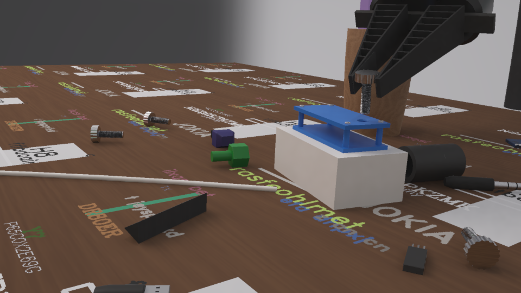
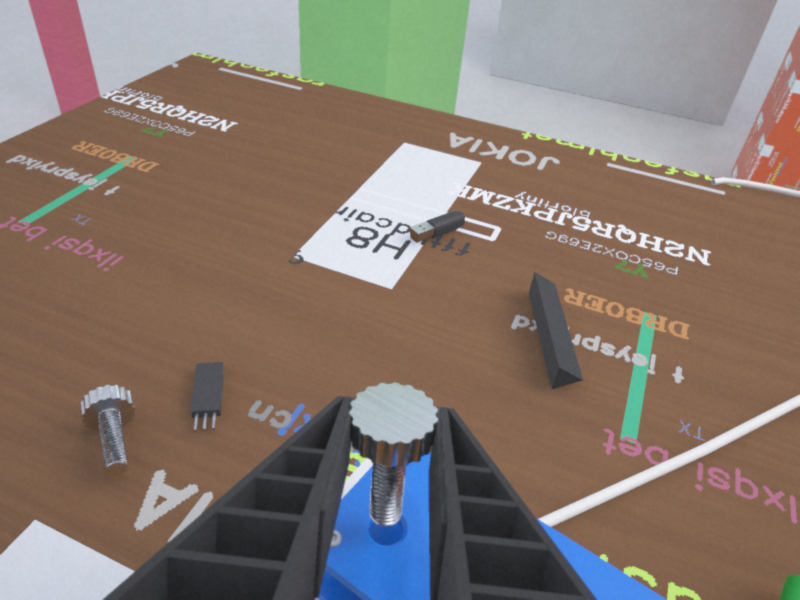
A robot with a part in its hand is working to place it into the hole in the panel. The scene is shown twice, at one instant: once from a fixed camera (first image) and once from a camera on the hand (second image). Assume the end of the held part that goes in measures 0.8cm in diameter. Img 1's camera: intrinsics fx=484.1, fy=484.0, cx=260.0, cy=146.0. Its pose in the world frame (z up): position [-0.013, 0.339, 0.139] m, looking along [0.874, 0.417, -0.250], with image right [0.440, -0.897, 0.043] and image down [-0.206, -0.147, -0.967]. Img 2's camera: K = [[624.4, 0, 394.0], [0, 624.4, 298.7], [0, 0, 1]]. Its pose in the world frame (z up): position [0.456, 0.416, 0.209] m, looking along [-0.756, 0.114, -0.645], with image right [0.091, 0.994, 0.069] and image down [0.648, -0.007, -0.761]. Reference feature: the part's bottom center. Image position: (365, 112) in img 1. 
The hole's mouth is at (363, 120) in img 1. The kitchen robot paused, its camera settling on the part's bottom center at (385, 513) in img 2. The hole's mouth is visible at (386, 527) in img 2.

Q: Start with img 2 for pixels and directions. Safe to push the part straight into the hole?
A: Not yet. Tilt the part's top 8° nearer to the camera, pivoting on its bottom. Move the part 0.6 mm to the right. Then guide it straight in.
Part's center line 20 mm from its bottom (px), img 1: (366, 88)
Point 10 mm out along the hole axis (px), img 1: (364, 108)
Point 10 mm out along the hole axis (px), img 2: (388, 505)
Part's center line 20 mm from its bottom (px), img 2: (390, 455)
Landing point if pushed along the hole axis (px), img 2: (383, 527)
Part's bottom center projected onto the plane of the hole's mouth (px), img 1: (364, 120)

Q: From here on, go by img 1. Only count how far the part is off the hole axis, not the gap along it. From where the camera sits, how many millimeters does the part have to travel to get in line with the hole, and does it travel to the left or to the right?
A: 0.7 mm, to the left

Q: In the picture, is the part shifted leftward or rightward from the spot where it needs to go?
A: It's shifted rightward.
